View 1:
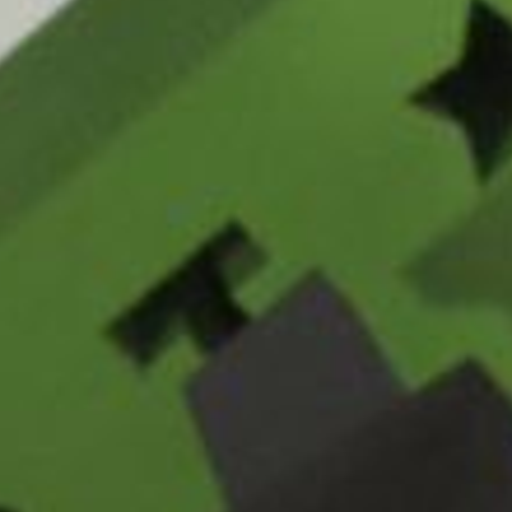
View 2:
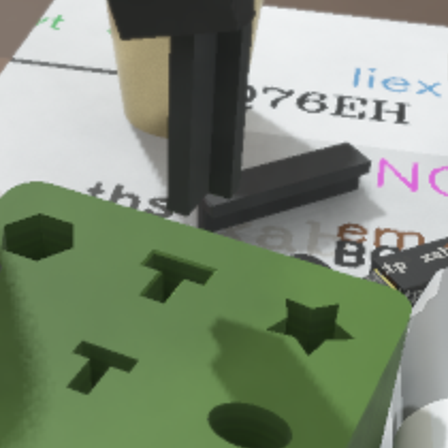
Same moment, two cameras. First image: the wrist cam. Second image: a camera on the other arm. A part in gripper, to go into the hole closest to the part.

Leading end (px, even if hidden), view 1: (302, 381)
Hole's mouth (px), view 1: (226, 332)
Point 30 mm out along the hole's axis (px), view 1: (291, 500)
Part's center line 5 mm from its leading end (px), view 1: (317, 409)
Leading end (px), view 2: (193, 197)
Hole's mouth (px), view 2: (168, 278)
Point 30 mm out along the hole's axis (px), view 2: (169, 137)
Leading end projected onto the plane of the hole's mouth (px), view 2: (191, 282)
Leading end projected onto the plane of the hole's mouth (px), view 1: (260, 288)
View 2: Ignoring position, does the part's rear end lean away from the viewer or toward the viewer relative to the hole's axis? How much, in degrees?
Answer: 1 deg toward
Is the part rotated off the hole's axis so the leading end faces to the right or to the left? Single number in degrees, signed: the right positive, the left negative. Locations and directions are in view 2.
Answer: -1
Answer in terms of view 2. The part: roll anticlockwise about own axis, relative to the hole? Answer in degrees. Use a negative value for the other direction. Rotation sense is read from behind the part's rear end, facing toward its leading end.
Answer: 0
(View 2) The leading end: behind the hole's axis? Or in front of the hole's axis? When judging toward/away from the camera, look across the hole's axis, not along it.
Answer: In front
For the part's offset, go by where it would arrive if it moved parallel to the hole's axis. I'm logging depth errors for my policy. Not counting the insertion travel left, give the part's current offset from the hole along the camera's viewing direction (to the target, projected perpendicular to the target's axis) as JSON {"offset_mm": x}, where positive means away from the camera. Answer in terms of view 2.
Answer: {"offset_mm": -1}
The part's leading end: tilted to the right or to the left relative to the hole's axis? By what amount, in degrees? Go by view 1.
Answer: 2 deg left
